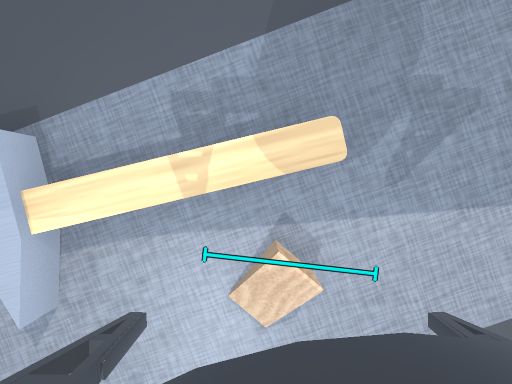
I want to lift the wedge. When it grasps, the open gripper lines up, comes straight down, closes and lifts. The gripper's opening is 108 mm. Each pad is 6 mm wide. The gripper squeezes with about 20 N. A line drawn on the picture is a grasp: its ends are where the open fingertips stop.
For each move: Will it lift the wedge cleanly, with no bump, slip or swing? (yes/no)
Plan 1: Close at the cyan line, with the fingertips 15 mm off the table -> no
